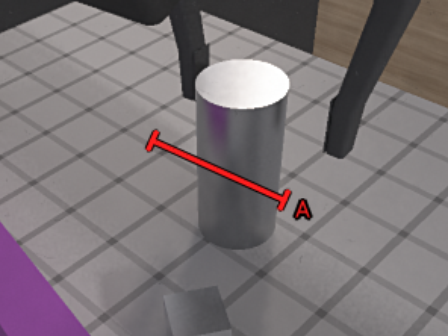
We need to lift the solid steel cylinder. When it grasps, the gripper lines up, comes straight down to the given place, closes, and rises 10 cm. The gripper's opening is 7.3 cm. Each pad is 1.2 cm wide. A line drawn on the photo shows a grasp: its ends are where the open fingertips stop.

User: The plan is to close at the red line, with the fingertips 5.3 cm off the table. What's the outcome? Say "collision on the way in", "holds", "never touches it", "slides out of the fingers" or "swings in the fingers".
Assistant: slides out of the fingers
